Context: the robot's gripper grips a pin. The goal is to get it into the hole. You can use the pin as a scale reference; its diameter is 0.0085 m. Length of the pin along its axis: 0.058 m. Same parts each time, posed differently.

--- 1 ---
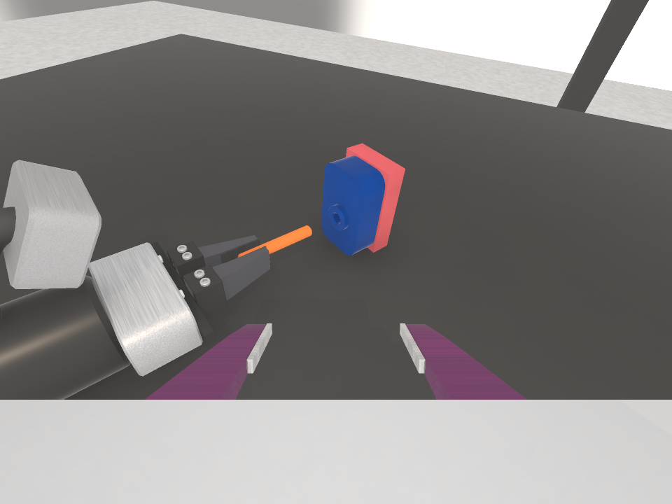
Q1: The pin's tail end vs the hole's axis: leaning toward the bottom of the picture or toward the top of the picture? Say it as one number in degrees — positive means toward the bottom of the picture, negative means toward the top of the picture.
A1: 0
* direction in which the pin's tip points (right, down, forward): [0.77, -0.39, 0.50]

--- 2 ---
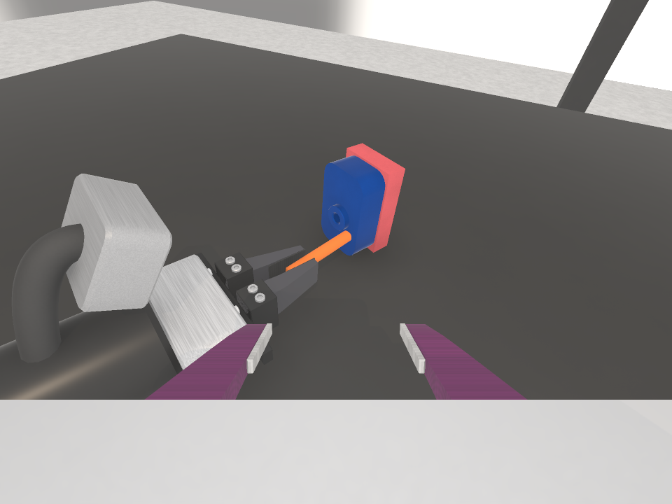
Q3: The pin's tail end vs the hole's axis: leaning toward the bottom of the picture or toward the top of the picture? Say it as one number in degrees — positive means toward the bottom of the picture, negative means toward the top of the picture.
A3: 6
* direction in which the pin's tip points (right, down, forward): [0.69, -0.46, 0.56]

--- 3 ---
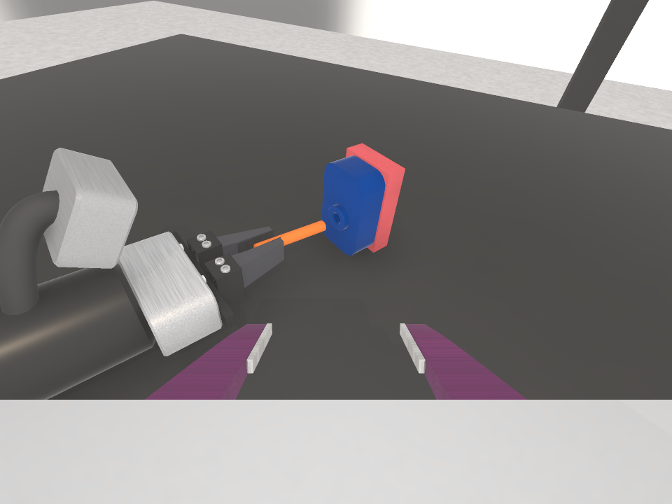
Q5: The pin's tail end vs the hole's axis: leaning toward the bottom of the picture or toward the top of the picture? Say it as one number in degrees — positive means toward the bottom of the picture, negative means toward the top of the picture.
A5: -3
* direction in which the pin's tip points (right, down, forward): [0.83, -0.34, 0.45]

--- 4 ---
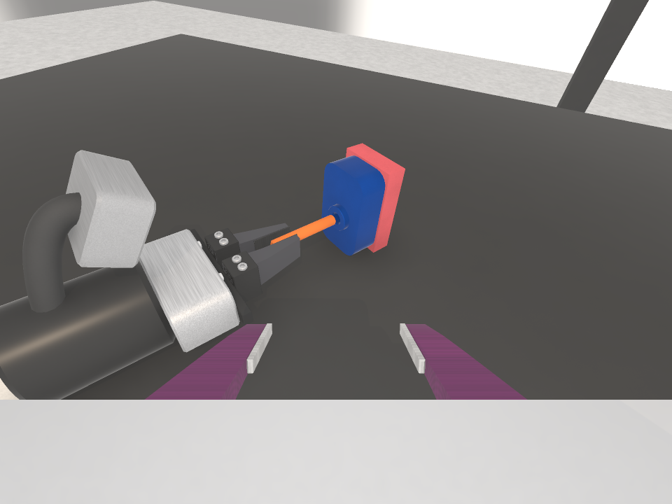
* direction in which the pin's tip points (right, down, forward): [0.72, -0.38, 0.58]

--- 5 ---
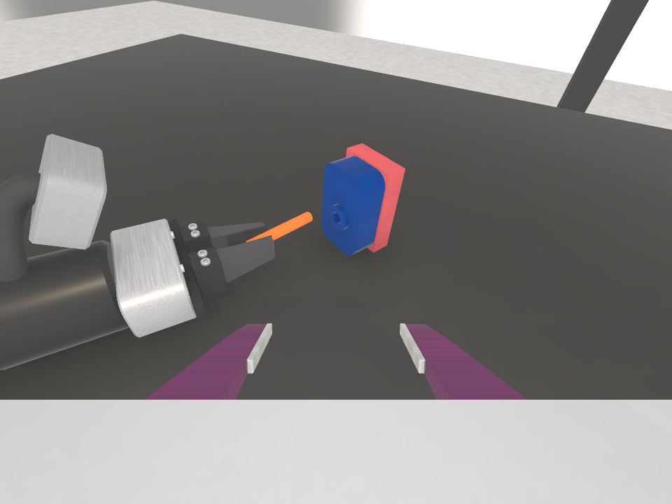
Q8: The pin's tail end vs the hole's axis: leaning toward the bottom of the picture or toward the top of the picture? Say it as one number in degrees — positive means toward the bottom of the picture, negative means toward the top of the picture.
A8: 3
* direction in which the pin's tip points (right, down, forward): [0.72, -0.44, 0.54]
